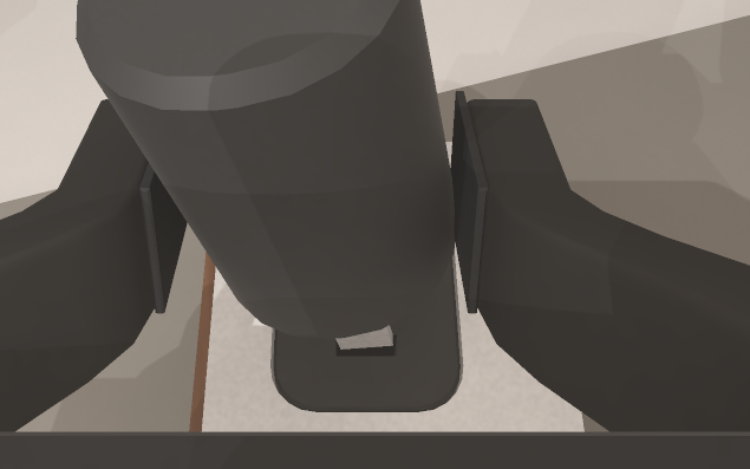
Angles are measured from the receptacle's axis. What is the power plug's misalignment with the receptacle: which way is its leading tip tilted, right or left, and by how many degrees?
Right, 11 degrees
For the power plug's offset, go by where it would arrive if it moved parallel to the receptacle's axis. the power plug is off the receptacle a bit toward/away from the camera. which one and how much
toward, 0.8 mm
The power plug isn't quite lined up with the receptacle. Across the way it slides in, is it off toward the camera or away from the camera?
toward
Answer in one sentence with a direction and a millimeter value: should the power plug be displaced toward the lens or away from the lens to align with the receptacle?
It should be displaced 0.8 mm away from the lens.
